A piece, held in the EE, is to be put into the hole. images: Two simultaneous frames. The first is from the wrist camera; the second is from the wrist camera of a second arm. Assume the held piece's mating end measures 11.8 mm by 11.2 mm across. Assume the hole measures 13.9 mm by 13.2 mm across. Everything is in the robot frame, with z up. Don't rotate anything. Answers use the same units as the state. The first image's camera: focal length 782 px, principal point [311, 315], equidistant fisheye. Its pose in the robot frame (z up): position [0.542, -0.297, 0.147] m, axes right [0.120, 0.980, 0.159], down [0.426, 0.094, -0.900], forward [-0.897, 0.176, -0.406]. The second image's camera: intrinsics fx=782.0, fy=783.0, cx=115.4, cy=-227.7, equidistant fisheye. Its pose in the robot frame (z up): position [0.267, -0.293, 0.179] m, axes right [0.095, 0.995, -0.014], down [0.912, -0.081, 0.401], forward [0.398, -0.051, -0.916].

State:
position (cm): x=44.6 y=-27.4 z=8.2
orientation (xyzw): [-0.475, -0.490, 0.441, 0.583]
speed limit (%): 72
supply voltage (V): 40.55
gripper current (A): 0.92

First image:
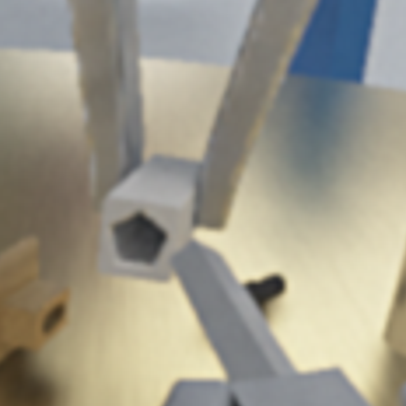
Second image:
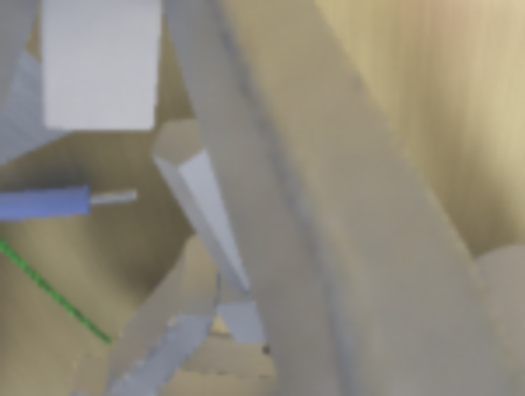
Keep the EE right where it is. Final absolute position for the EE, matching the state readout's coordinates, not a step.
x=44.6 y=-27.4 z=8.2

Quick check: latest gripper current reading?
0.92 A
